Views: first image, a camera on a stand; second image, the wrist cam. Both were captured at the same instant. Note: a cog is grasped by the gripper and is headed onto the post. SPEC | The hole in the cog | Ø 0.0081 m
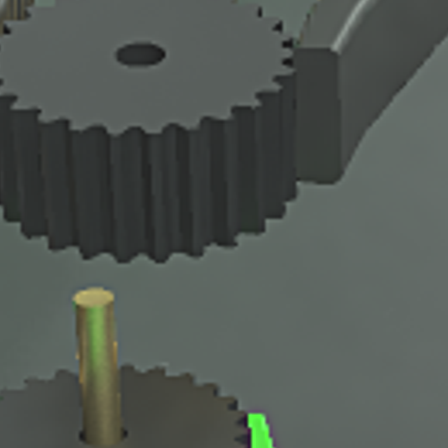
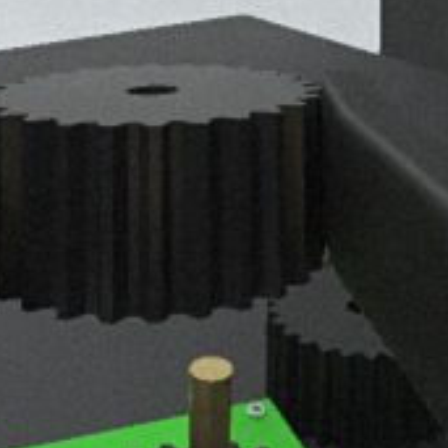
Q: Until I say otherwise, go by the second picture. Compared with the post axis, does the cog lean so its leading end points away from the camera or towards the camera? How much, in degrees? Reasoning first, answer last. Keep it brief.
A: Leading end at (153, 256)
20 mm back along its center line: (152, 116)
If it were straight, that would be at (156, 119)
The difference has a component of 4.7 px away from the camera
At about 2.16 px/mm, that's 4.7 / 2.16 = 2.2 mm
Its tail end leans asin(2.2 / 20) = 6° that way, so its leading end points towards the camera
Answer: Towards, 6°
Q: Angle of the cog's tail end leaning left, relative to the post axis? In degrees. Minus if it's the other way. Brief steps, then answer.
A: Leading end at (153, 256)
20 mm back along its center line: (152, 116)
If it were straight, that would be at (156, 119)
The difference has a component of 4.0 px left
At about 6.78 px/mm, that's 4.0 / 6.78 = 0.6 mm
Its tail end leans asin(0.6 / 20) = 2° that way, so its leading end points right
Answer: 2
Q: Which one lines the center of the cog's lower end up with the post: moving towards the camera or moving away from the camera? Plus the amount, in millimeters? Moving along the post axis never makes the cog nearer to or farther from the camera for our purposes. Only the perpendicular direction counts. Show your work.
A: The second picture: leading end at (153, 256), post at (211, 368)
The first picture: leading end at (147, 180), post at (93, 297)
Let g be the gap along the axis, d the offset away from the second picture's camera, and s the offset to the right in the second picture
s ≈ -9.0 mm
In the second picture it looks 14.4 mm out along the axis: 0.87 g + 0.48 d + 0.01 s = 14.4
In the first picture it looks 18.7 mm out along the axis: 0.89 g - 0.44 d + 0.12 s = 18.7
Solving: g = 19.6 mm, d = -5.3 mm
Answer: Away, 5.3 mm
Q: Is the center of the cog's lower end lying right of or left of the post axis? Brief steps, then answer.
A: Leading end at (153, 256), post at (211, 368)
Gap along the axis ≈ 19.6 mm
Pushed straight on, it lands at (150, 389)
Its miss has a component of 60.0 px left
Scale that way ≈ 6.69 px/mm
Offset = 60.0 / 6.69 = 9.0 mm
Answer: Left
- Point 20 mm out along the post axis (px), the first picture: (86, 189)
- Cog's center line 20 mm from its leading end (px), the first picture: (141, 75)
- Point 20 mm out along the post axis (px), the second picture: (213, 237)
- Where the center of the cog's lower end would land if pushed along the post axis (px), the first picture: (153, 286)
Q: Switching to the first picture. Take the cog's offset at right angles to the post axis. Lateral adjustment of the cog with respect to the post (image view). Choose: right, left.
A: Left
